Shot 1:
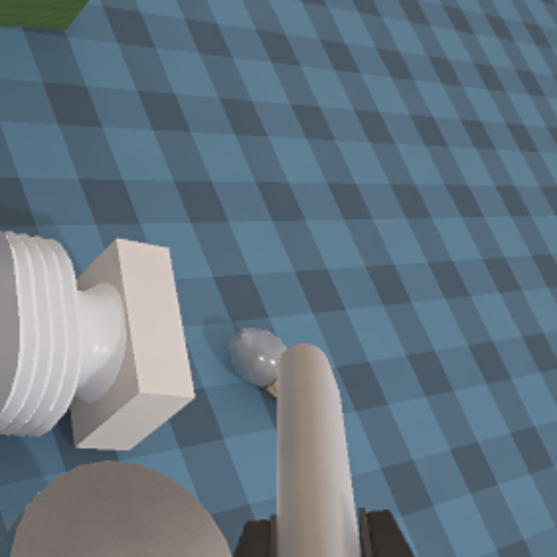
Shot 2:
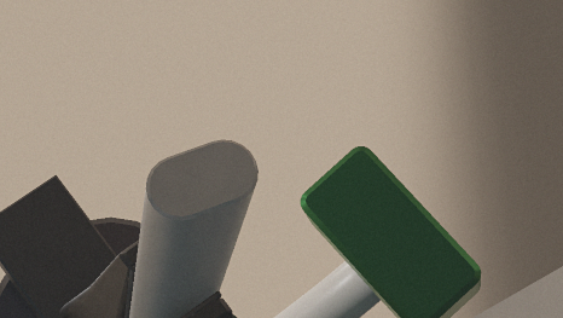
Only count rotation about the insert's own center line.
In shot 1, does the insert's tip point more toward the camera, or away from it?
away

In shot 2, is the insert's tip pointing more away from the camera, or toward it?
toward

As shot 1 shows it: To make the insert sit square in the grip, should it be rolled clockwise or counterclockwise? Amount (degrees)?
clockwise, 15°
